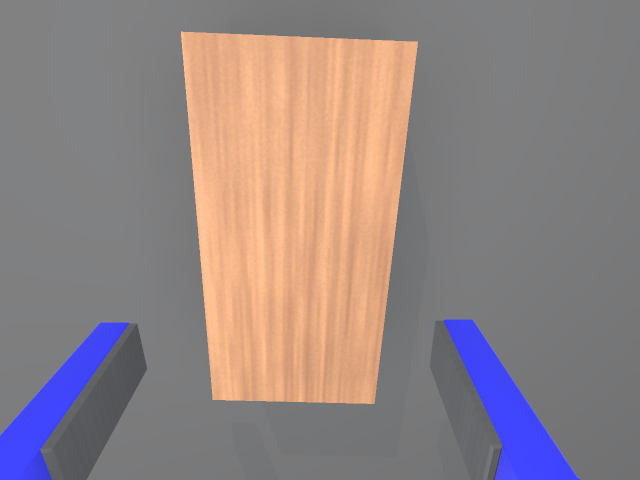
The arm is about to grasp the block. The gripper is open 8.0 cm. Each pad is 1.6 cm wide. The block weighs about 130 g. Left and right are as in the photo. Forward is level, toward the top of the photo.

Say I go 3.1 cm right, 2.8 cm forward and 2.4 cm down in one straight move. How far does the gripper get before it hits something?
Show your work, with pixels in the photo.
Path of the gripper's tip: [287, 344] to [391, 218]
Height above the table: 4.6 cm to 2.2 cm
After 2.5 cm, a finger hits the block at [205, 307].
Answer: About 2.5 cm
